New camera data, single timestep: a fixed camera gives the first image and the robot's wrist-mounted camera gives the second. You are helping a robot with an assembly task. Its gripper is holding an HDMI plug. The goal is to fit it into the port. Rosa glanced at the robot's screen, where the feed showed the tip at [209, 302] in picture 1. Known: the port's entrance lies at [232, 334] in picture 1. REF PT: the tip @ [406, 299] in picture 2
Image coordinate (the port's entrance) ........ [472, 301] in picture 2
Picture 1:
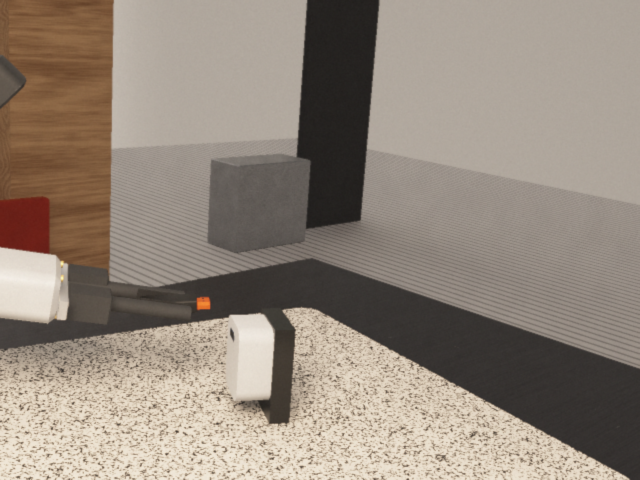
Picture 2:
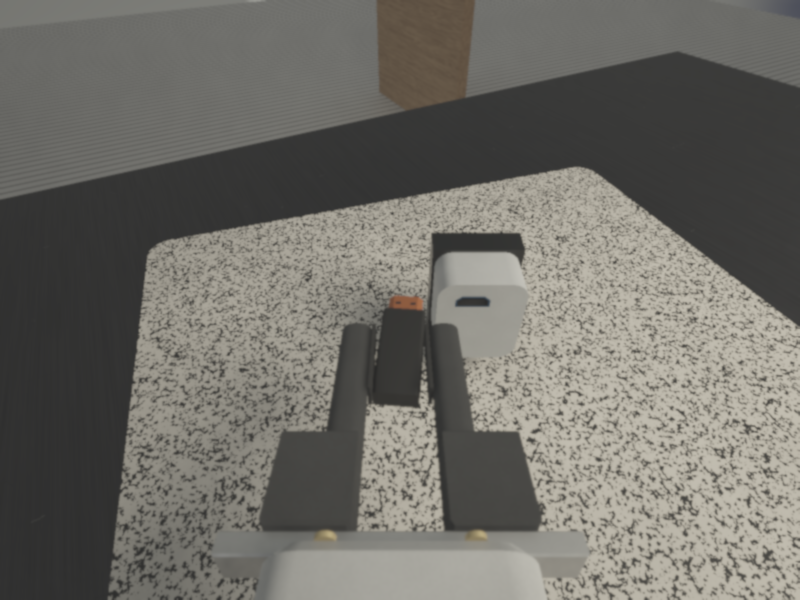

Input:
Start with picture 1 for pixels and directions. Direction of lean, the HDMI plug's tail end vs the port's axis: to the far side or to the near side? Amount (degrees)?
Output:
6 deg to the far side

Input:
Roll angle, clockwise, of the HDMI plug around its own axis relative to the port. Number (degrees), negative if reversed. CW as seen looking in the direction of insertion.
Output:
0

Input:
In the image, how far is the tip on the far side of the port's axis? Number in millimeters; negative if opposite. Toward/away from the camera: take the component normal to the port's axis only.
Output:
+25.0
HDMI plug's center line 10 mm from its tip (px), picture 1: [195, 303]
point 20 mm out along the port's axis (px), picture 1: [203, 335]
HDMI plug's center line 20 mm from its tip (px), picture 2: [402, 336]
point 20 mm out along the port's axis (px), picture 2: [478, 334]
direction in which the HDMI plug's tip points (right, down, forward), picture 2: [0.09, -0.73, 0.67]
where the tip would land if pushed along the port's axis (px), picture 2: [406, 281]
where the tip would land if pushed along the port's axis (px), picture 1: [225, 302]

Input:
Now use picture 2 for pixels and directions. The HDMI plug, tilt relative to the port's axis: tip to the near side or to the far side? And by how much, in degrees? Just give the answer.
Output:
3 deg to the near side

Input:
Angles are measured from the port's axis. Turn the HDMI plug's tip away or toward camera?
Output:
away
